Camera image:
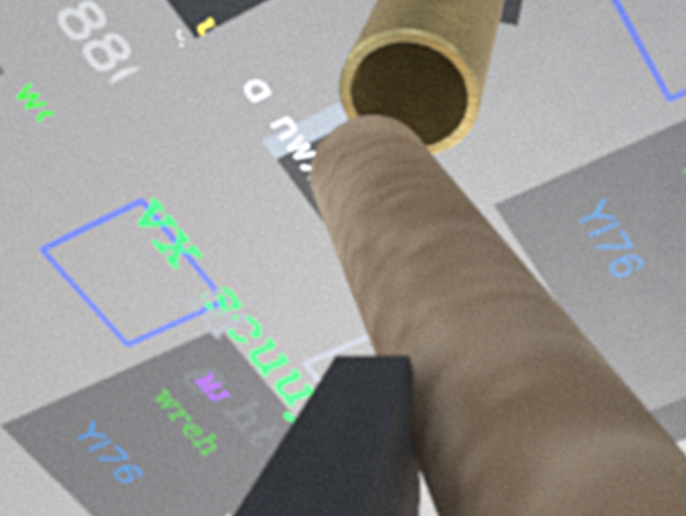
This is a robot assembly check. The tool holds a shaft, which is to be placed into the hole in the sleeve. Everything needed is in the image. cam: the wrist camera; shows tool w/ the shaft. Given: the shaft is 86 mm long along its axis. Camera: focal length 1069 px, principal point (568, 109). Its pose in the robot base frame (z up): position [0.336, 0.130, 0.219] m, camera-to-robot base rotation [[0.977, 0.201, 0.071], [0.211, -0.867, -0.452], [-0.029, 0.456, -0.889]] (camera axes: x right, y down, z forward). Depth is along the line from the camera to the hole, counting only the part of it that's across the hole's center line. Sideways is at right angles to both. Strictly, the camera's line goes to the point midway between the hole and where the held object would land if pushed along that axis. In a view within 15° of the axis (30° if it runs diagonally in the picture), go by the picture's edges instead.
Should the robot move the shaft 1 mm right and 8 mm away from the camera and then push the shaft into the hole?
No. That move goes the wrong way. Tilt the shaft's back end 14° left and 21° away from the camera, pivoting on its leading end. Shift the shaft 1 mm right and 8 mm towards the camera. Then guide it straight in.
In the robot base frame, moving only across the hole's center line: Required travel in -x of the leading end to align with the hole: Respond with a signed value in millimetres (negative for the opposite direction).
-3
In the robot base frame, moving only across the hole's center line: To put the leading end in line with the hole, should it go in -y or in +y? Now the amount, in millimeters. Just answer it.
+y, 8 mm
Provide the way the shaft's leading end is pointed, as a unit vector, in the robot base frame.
[-0.30, -0.30, -0.91]
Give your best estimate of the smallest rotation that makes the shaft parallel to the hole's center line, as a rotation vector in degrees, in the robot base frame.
[18, -18, 0]
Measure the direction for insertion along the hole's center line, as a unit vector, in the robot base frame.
[0.00, 0.00, -1.00]
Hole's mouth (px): (409, 95)
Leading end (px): (370, 172)
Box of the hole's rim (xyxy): [350, 41, 468, 147]
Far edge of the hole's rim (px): (391, 143)
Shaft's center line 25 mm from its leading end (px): (408, 237)
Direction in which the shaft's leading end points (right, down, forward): [-0.33, -0.21, 0.92]
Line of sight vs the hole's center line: 28°
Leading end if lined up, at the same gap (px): (400, 120)
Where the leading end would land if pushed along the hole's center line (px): (380, 146)
